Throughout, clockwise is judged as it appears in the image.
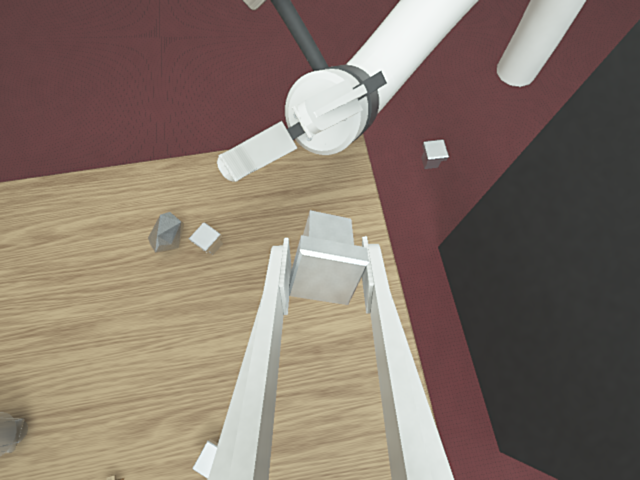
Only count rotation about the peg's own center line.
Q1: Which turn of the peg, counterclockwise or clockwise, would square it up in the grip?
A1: Counterclockwise
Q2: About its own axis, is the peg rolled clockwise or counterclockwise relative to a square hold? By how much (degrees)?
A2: Clockwise, 16°
